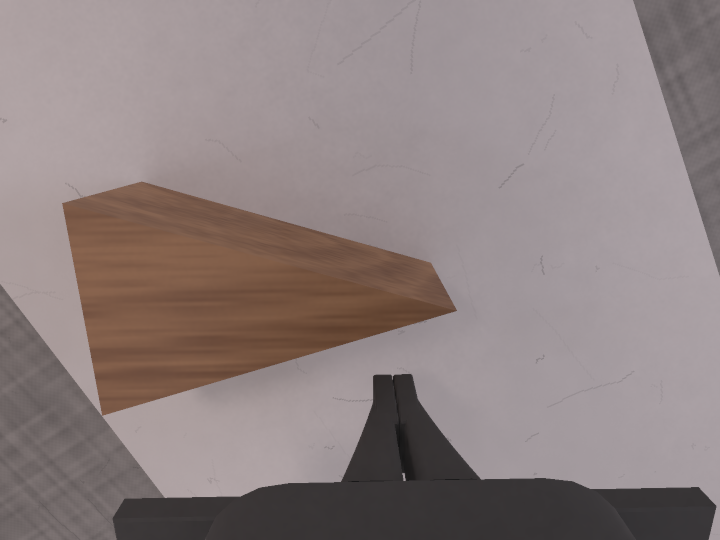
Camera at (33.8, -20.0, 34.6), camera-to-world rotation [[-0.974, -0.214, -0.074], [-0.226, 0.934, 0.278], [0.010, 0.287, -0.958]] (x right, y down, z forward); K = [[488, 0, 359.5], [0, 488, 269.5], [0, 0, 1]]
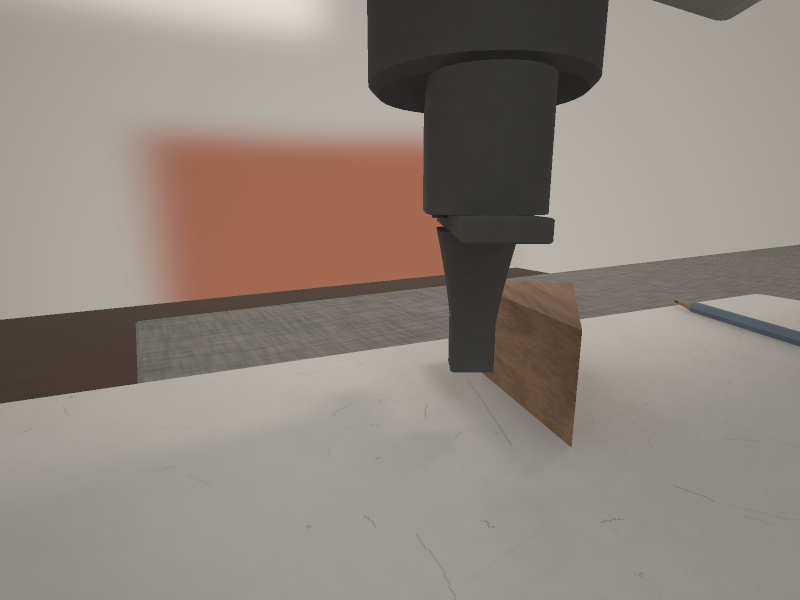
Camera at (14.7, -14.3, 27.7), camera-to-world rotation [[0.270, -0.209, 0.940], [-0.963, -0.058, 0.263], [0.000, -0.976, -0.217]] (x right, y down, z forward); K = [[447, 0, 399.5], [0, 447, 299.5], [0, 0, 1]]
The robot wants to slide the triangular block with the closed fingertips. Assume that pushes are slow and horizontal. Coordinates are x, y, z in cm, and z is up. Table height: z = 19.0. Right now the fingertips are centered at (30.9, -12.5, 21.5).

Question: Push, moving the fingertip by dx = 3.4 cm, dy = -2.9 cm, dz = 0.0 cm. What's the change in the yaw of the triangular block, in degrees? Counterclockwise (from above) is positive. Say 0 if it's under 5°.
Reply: 26
